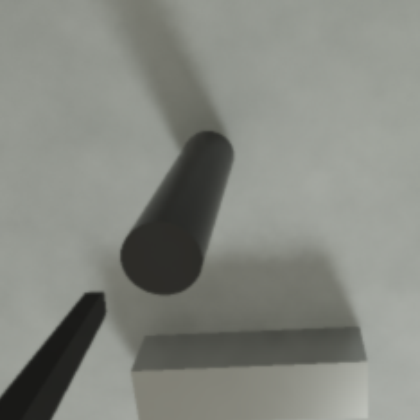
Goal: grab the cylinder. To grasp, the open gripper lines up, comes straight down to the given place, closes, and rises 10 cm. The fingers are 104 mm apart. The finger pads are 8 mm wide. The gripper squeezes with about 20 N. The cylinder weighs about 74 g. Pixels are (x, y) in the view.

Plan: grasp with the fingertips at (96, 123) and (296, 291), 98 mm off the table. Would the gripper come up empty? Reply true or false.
true
